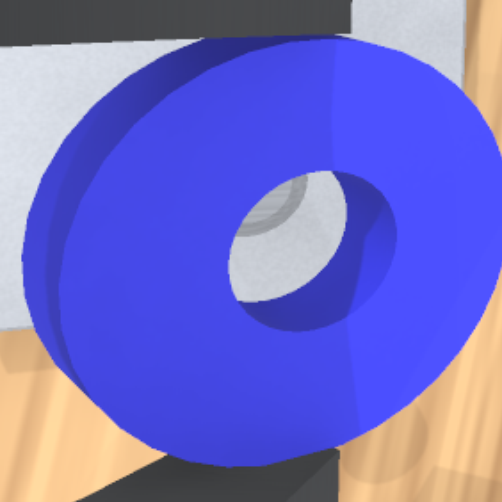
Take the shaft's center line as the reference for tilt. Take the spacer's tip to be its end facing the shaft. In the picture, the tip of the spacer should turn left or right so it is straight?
right

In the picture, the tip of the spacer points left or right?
left

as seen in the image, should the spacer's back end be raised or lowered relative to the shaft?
it should be raised.
